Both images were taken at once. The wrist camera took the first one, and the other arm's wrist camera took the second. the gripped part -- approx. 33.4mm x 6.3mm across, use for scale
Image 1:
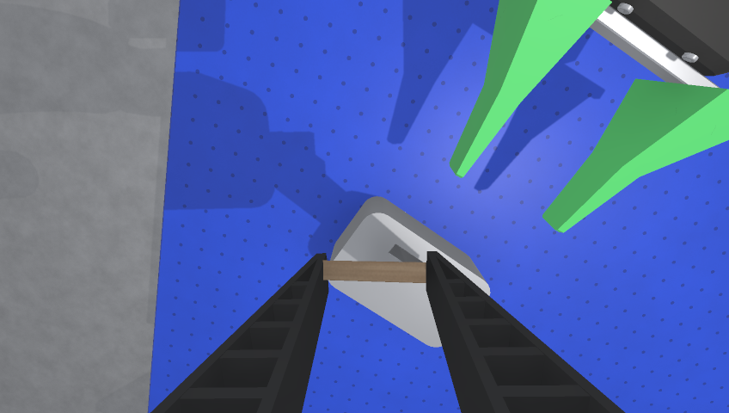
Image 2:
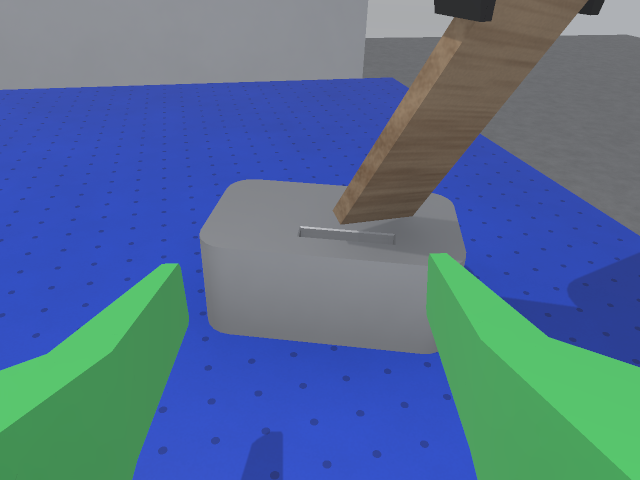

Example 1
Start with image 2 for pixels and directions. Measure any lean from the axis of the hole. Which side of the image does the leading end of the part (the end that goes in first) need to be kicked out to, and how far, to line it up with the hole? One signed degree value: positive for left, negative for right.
-23°
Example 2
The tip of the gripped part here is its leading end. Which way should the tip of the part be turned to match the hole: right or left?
Right
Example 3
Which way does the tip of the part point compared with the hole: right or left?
Left
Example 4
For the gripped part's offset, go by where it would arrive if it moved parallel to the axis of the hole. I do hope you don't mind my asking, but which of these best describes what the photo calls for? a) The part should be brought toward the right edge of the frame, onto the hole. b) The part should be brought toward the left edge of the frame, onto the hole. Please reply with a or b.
b
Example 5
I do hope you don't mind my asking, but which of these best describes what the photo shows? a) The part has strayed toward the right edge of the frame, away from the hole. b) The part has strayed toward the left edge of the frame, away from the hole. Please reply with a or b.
a
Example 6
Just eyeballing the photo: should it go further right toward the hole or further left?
It should go further left.
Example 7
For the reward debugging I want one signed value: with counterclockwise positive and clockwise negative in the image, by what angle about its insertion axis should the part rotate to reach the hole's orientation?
-36°
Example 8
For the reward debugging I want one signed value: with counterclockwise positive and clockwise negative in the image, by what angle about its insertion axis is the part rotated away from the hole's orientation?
36°
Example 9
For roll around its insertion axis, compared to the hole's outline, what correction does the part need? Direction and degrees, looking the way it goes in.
Clockwise 36°
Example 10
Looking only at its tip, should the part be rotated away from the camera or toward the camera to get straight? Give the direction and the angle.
Toward the camera, 16°
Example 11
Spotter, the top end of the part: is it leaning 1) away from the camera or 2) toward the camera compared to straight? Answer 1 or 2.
2
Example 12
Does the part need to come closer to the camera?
Yes.
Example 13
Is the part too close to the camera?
No.
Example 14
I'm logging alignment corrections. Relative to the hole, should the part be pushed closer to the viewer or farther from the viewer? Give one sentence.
It should be pushed closer to the viewer.
